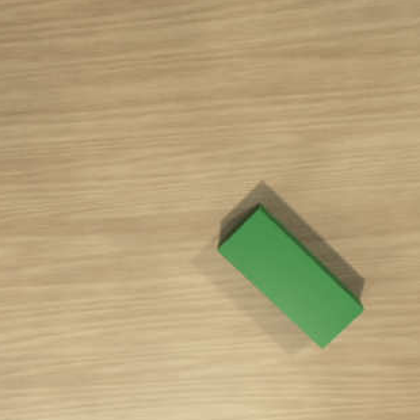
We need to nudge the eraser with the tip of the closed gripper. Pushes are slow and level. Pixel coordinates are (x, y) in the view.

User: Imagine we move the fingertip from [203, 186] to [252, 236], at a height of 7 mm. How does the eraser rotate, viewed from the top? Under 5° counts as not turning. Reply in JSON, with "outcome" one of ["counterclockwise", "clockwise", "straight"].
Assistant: {"outcome": "straight"}
